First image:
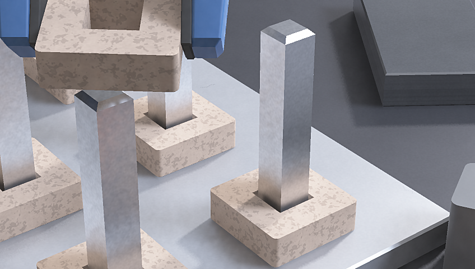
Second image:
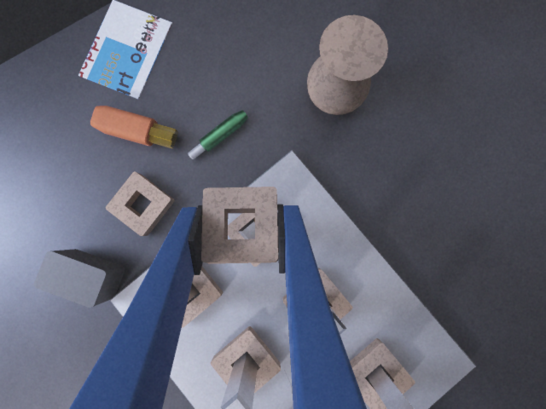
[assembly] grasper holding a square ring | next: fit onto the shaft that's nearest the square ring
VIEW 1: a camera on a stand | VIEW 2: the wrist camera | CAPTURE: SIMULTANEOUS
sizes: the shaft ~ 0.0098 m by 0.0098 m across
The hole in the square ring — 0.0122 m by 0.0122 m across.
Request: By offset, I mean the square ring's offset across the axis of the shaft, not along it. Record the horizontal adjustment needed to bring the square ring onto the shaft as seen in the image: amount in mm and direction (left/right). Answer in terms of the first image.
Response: 3.3 mm left
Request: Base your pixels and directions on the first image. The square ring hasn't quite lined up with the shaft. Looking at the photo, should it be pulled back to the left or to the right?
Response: It should be pulled back to the left.
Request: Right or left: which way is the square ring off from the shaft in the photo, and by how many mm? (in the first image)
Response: Right, 3.3 mm
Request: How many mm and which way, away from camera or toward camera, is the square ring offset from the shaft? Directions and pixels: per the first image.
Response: 2.7 mm toward the camera.
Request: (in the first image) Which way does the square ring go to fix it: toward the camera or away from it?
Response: Away from the camera, 2.7 mm.
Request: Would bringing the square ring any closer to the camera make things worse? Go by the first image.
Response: Yes
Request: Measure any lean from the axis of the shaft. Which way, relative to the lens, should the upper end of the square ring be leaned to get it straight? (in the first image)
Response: Away from the lens
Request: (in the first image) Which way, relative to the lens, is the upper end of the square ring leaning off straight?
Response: Toward the lens
